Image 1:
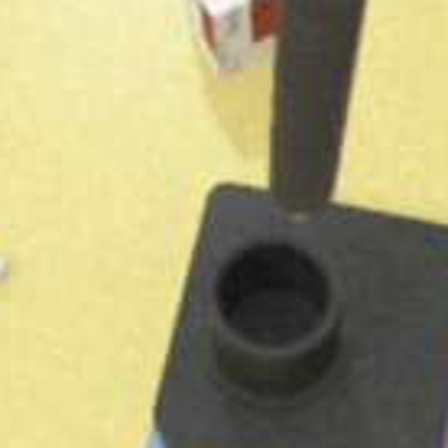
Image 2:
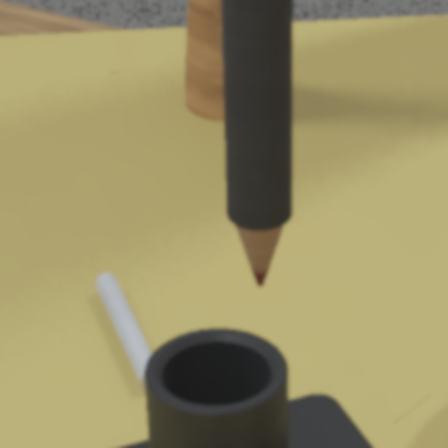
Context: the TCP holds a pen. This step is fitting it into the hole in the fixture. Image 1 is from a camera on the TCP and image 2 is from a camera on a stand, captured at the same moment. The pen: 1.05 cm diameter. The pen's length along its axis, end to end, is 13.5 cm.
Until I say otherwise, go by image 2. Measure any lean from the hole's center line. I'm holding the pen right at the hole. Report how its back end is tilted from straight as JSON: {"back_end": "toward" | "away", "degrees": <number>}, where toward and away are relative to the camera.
{"back_end": "toward", "degrees": 2}
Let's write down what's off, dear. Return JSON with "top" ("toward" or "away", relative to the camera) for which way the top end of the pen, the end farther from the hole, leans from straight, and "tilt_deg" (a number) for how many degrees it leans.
{"top": "toward", "tilt_deg": 2}
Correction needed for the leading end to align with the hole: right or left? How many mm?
left, 7.6 mm
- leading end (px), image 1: [298, 218]
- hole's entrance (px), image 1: [273, 290]
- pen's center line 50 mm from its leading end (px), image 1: [313, 74]
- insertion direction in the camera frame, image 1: [-0.01, 0.29, 0.96]
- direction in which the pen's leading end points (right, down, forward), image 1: [-0.04, 0.28, 0.96]
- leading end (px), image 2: [260, 285]
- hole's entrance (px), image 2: [216, 368]
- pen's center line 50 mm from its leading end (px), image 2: [257, 6]
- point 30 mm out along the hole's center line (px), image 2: [210, 216]
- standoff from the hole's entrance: 16.5 mm
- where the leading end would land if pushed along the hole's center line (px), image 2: [261, 366]
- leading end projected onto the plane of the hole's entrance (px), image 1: [297, 255]
